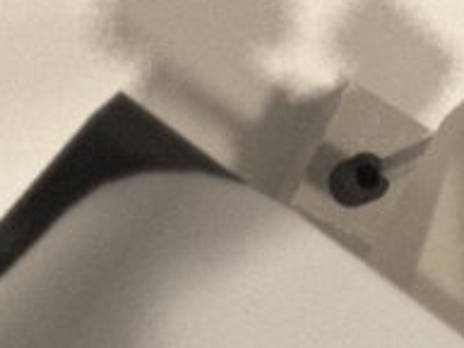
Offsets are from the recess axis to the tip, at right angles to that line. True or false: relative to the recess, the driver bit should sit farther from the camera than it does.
False
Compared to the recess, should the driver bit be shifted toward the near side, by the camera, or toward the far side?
Toward the near side, 3.4 mm.
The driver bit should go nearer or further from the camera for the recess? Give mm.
Nearer, 3.4 mm.
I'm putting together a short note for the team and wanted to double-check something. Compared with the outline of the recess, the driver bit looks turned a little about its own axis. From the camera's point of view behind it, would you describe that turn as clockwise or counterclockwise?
Clockwise
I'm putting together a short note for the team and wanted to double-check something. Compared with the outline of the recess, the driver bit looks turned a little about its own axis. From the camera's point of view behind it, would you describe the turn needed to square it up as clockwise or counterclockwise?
Counterclockwise
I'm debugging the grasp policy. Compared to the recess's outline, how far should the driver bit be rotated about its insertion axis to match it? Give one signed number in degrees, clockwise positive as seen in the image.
-9.7°
